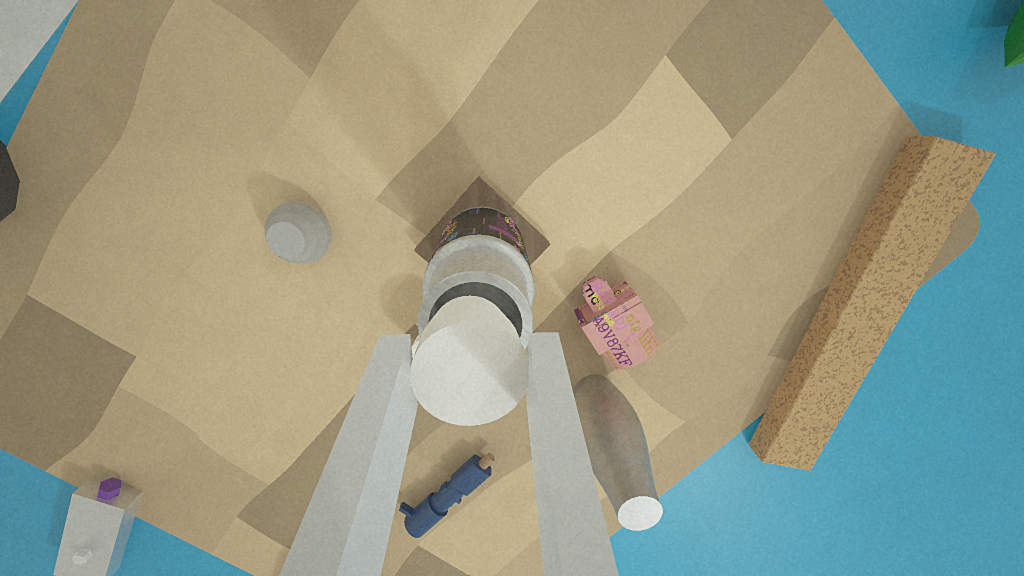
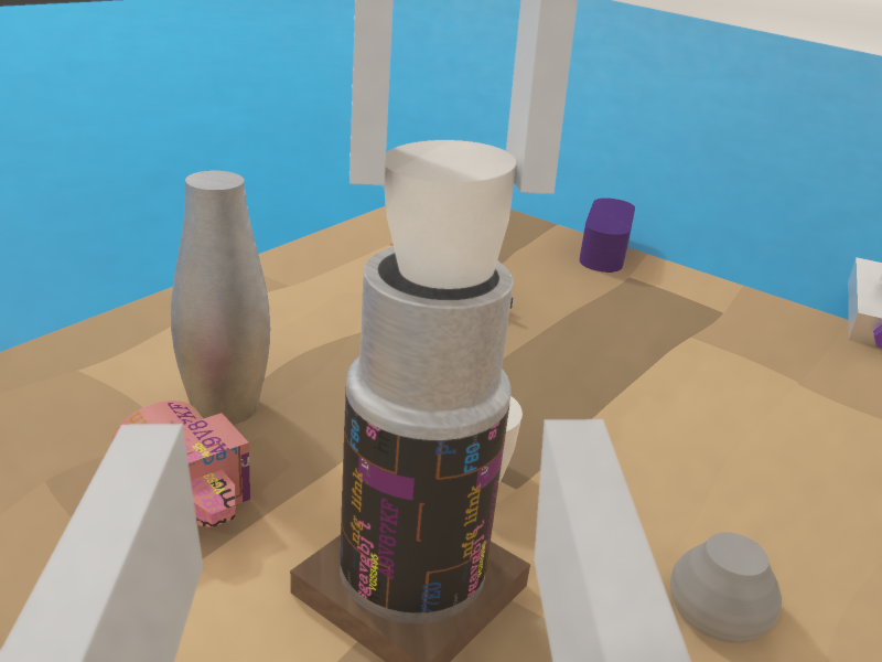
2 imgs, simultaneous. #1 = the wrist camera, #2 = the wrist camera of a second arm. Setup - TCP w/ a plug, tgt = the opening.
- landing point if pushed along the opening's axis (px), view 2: (446, 271)

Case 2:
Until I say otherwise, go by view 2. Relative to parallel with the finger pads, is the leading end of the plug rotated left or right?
right
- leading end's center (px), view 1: (469, 330)
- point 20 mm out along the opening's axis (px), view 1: (472, 358)
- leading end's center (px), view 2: (446, 267)
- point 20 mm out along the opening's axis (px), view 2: (445, 191)
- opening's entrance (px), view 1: (475, 326)
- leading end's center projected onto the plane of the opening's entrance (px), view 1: (469, 328)

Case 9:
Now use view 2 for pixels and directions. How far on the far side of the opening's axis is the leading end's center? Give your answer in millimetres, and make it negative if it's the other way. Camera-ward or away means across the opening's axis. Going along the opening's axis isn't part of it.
+1.1

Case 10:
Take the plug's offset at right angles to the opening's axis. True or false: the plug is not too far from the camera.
False
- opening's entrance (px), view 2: (438, 272)
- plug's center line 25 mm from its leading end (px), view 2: (449, 165)

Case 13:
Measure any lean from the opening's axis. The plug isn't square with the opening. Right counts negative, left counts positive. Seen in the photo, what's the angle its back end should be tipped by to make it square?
-4°

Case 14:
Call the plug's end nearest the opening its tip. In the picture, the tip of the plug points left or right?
right
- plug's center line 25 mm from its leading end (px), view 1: (470, 373)

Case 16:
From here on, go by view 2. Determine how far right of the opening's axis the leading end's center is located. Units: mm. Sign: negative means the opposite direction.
+1.8
